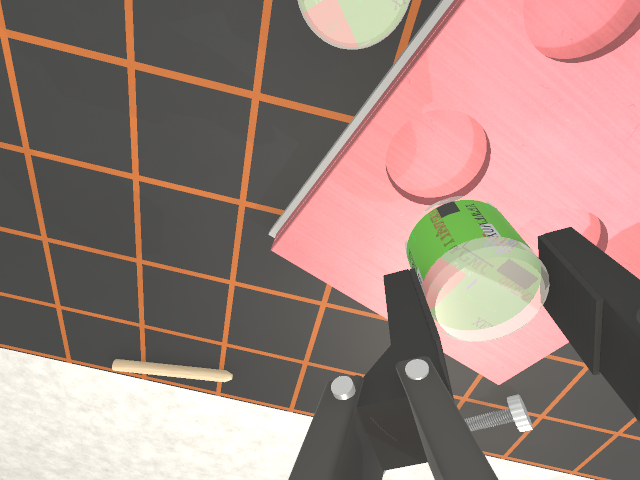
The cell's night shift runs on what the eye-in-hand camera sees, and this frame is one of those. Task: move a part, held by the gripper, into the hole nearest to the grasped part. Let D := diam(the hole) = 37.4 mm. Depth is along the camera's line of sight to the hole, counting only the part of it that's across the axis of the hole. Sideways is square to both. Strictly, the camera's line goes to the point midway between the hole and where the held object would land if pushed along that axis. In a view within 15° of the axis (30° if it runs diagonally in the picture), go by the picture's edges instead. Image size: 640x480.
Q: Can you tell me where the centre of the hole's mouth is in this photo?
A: (437, 160)
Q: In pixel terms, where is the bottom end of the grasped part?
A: (453, 237)
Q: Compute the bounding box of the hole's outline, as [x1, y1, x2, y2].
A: [385, 109, 490, 205]
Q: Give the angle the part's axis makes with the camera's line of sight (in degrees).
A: 36°
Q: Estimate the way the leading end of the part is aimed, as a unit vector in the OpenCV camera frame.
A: [-0.02, -0.52, 0.85]
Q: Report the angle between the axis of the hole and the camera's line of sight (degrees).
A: 25°
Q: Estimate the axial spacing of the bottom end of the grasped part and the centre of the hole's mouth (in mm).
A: 30 mm
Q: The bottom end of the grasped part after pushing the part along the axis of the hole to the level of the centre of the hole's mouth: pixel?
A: (440, 195)
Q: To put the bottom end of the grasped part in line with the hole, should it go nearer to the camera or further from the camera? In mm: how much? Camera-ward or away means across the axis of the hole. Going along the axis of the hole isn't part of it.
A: nearer, 14 mm
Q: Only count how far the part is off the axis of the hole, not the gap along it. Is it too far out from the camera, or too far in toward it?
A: Too far out from the camera, 14 mm.
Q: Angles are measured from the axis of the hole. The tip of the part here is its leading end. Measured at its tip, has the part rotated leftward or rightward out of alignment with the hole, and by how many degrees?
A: Leftward, 7°
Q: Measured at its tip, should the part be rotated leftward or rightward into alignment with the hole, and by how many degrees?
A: Rightward, 7°
